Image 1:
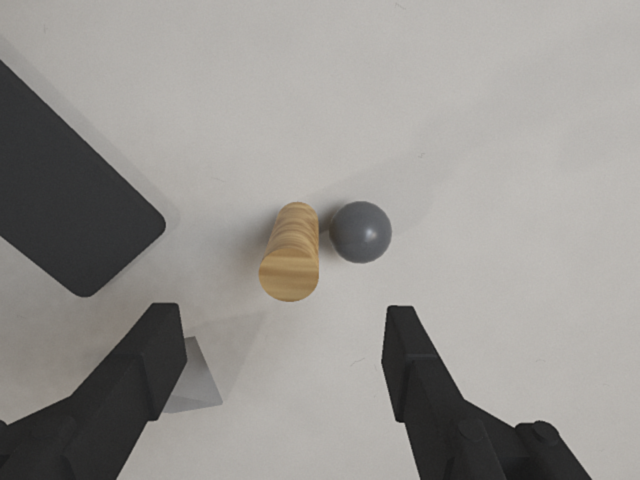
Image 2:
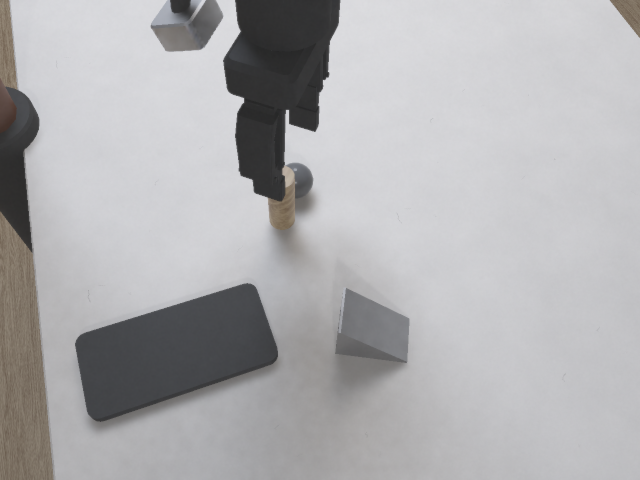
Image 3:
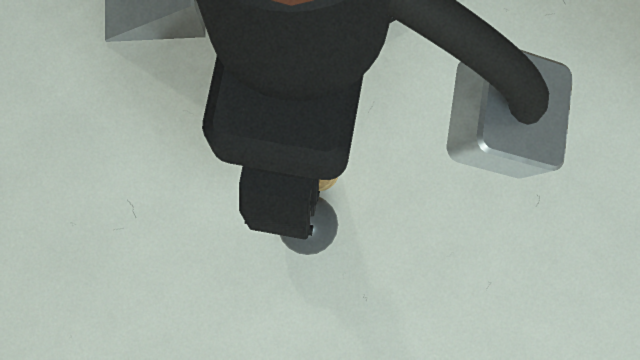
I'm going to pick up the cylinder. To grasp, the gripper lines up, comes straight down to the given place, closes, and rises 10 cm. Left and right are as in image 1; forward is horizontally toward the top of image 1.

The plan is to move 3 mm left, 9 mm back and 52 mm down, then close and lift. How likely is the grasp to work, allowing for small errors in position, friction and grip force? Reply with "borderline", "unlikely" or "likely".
borderline

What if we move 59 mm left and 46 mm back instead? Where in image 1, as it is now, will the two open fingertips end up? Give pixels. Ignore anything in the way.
(48, 431) and (224, 432)

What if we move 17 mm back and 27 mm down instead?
(212, 326) and (369, 328)

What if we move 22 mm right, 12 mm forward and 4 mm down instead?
(246, 297) and (446, 299)

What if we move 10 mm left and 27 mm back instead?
(167, 394) and (351, 396)

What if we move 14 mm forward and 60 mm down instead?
(224, 233) and (363, 235)

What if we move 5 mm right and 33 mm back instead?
(211, 405) and (391, 406)

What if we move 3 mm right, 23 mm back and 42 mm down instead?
(229, 318) and (370, 319)

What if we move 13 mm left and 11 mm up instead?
(129, 355) and (348, 357)
